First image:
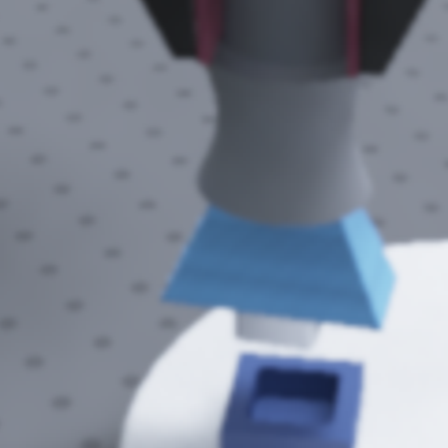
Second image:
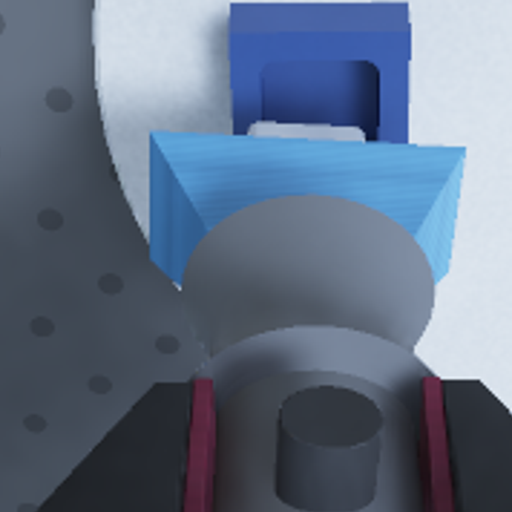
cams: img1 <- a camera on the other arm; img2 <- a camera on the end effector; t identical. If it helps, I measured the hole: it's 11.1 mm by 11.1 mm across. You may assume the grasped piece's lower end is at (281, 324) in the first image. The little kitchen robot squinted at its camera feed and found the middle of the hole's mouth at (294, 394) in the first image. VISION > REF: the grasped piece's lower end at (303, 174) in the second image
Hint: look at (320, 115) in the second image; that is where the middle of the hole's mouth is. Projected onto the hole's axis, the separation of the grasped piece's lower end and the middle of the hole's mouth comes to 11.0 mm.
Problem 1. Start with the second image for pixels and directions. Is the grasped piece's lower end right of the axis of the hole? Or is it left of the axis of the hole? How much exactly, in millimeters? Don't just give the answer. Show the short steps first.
Leading end at (303, 174), hole at (320, 115)
Gap along the axis ≈ 11.0 mm
Pushed straight in, it lands at (303, 115)
Its miss has a component of 17.1 px left
Scale that way ≈ 10.55 px/mm
Offset = 17.1 / 10.55 = 1.6 mm
=> left, 1.6 mm
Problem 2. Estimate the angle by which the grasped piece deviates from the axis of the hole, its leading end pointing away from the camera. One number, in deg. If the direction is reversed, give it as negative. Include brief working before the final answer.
Leading end at (303, 174)
30 mm back along its center line: (311, 369)
If it were straight, that would be at (303, 376)
The difference has a component of 6.7 px towards the camera
At about 10.64 px/mm, that's 6.7 / 10.64 = 0.6 mm
Its back end leans asin(0.6 / 30) = 1° that way, so its leading end points away from the camera
=> 1
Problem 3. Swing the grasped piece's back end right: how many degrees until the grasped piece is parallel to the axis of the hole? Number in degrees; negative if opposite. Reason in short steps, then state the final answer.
Leading end at (303, 174)
30 mm back along its center line: (311, 369)
If it were straight, that would be at (303, 376)
The difference has a component of 8.6 px right
At about 13.24 px/mm, that's 8.6 / 13.24 = 0.6 mm
Its back end leans asin(0.6 / 30) = 1° that way, so its leading end points left
=> -1
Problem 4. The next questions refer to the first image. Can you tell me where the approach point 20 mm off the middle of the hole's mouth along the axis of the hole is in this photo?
(293, 265)
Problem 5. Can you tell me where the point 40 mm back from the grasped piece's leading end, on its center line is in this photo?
(287, 24)
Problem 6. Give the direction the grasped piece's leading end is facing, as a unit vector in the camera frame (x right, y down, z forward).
[-0.11, 0.77, 0.63]
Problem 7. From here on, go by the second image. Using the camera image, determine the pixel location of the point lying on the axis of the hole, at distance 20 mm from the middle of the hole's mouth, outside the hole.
(322, 228)
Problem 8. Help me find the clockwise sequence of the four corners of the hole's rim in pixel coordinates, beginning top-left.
(259, 61), (380, 60), (378, 167), (263, 168)
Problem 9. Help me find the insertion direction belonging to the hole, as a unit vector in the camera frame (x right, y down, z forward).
[-0.02, -0.67, 0.74]
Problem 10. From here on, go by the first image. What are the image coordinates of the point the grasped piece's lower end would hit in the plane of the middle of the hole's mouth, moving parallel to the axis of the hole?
(281, 393)
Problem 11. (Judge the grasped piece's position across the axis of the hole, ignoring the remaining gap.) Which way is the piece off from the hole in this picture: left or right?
left
